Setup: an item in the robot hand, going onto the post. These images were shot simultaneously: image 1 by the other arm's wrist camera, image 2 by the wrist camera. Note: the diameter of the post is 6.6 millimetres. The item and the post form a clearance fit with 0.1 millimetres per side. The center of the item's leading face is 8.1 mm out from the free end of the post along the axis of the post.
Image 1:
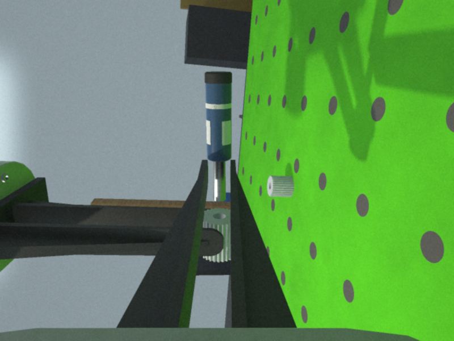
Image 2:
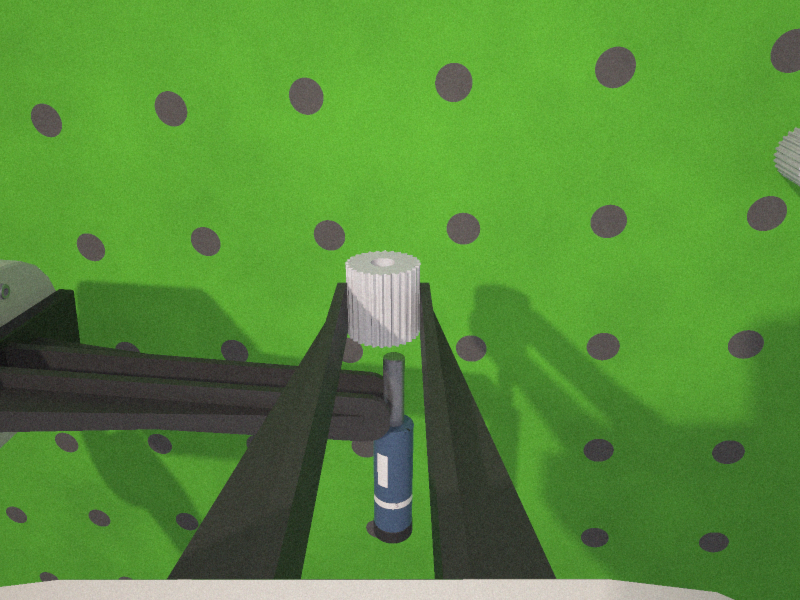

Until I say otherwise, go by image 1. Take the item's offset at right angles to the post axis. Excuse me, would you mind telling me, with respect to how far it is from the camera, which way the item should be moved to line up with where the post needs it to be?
Farther from the camera
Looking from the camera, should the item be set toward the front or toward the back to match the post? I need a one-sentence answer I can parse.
It should be set toward the back.
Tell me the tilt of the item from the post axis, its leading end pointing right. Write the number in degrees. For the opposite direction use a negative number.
1
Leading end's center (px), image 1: x=219, y=216
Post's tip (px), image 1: x=219, y=199
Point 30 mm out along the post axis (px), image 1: x=220, y=249
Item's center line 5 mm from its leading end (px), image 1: x=219, y=224
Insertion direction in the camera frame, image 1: [0.00, -0.95, -0.31]
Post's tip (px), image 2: x=393, y=356
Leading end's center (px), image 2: x=383, y=331
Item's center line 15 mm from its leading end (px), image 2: x=383, y=283
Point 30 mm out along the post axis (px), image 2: x=394, y=259
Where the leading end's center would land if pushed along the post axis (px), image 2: x=383, y=356
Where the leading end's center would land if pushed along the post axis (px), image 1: x=219, y=202
